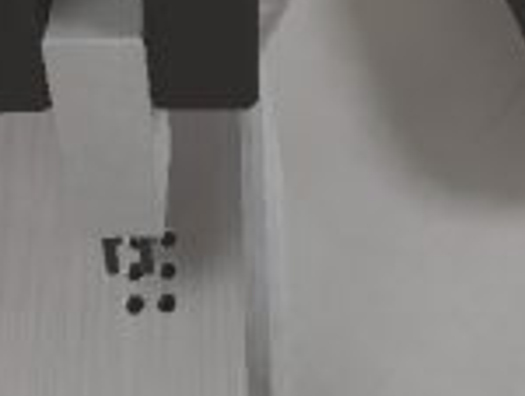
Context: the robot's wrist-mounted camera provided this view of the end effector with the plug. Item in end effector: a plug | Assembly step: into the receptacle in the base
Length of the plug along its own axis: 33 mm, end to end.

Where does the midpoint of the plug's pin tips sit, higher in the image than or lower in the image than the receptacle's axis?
Higher

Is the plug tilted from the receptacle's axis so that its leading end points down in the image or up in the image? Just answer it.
Down

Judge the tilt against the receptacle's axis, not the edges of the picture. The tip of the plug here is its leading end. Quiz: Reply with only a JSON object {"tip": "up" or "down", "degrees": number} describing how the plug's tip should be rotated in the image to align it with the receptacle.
{"tip": "up", "degrees": 20}

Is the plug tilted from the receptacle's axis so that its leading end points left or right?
Left

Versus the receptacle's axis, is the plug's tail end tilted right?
Yes
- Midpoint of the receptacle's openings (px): (151, 270)
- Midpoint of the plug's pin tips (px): (133, 240)
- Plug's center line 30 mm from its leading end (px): (104, 24)
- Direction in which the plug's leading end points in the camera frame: [0.00, 0.77, 0.63]
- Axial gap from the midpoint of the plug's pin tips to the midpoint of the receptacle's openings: 9 mm
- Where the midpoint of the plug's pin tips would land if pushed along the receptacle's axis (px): (148, 262)
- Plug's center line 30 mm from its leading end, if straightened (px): (61, 132)
